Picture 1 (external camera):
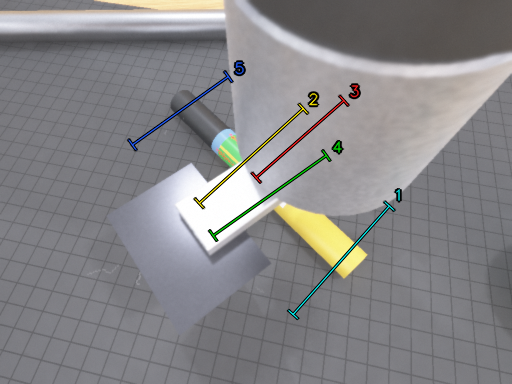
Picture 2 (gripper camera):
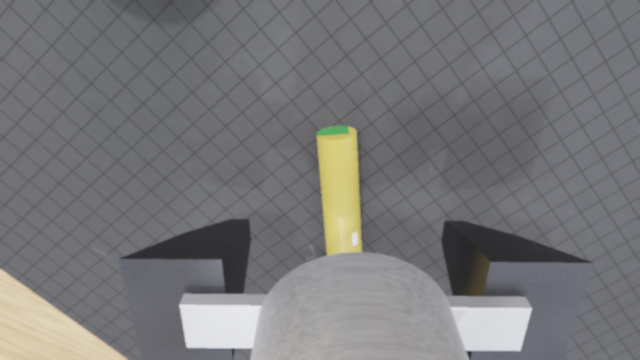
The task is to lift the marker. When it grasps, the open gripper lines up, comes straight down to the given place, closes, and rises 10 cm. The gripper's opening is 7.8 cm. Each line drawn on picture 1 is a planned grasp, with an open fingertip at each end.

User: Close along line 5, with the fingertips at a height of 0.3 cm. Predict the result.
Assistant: It's held firmly, and lifts cleanly.
